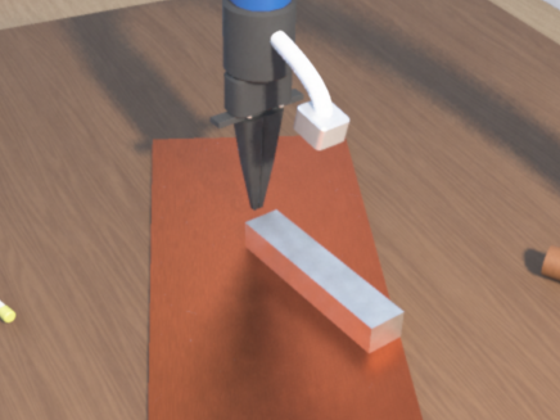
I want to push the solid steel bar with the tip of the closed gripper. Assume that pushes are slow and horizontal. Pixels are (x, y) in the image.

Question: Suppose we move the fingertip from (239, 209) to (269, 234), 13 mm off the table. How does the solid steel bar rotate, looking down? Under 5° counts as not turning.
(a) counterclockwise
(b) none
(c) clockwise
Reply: b
